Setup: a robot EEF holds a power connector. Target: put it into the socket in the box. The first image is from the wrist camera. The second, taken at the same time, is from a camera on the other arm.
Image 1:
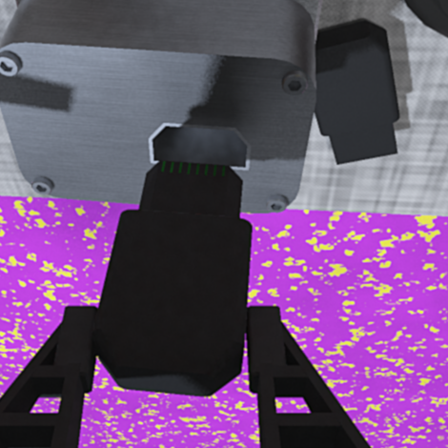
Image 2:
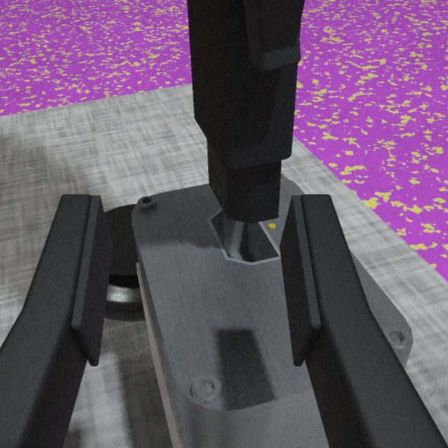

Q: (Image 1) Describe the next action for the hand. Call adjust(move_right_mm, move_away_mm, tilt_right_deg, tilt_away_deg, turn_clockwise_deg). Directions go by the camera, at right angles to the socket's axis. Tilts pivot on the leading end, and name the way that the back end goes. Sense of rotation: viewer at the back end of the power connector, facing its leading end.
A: adjust(0.1, 0.3, 0, 0, 0)
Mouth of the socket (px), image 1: (199, 146)
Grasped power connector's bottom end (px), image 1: (194, 179)
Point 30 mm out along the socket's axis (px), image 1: (186, 238)
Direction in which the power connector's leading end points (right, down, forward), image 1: [0.10, -0.79, 0.61]
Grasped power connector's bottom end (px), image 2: (239, 197)
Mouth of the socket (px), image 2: (240, 233)
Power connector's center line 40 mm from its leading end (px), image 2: (239, 35)
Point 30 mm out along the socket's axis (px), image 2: (240, 131)
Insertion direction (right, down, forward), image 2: [0.06, 0.79, 0.61]
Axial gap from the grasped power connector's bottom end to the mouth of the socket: 11.9 mm
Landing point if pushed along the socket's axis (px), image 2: (239, 233)
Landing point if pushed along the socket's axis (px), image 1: (199, 145)
